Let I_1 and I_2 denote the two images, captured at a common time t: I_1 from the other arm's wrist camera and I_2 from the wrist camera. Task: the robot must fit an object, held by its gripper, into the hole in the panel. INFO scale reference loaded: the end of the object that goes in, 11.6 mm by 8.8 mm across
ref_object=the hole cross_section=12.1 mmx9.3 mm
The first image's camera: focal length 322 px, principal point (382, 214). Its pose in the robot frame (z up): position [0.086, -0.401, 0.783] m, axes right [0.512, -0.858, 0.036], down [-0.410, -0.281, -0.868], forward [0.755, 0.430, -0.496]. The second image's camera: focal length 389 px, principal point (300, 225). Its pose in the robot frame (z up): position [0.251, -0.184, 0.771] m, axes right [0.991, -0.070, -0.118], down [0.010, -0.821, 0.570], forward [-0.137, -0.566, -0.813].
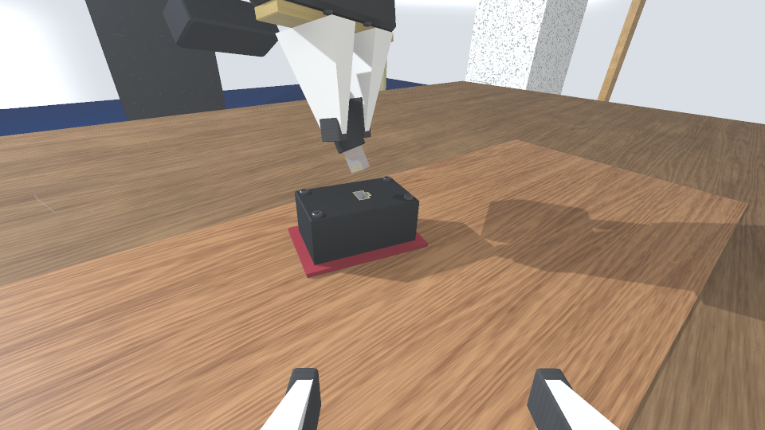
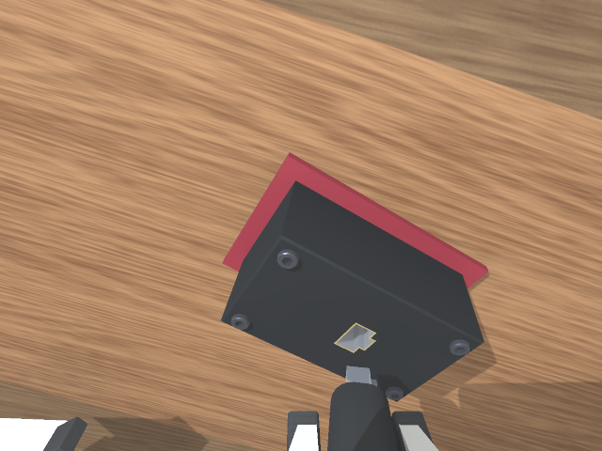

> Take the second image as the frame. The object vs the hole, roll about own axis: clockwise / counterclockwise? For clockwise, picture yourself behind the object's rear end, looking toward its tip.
counterclockwise
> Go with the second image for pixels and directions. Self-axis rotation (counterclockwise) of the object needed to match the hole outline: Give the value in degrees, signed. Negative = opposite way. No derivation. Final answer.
-29.9
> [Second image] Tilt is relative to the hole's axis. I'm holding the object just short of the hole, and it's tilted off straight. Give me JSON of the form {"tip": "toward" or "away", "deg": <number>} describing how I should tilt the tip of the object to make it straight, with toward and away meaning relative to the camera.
{"tip": "toward", "deg": 28.4}
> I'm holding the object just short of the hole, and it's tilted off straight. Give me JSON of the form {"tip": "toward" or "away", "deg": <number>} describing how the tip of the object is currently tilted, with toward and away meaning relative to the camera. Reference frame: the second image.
{"tip": "away", "deg": 28.4}
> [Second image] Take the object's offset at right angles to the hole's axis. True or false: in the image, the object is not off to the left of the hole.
True
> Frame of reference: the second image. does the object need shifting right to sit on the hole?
no
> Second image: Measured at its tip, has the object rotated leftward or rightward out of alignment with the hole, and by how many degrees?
Leftward, 1.6°
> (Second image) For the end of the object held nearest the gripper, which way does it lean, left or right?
right
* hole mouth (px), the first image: (361, 195)
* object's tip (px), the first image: (360, 170)
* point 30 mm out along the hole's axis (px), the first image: (361, 153)
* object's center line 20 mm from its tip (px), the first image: (349, 141)
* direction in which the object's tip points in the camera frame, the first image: [0.36, 0.91, 0.21]
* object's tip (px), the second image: (356, 385)
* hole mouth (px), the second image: (354, 338)
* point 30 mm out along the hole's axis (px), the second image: (354, 427)
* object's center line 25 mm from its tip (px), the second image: (359, 441)
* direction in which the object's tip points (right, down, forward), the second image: [0.11, -0.11, 0.99]
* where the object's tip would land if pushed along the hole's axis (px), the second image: (356, 336)
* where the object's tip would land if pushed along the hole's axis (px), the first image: (360, 194)
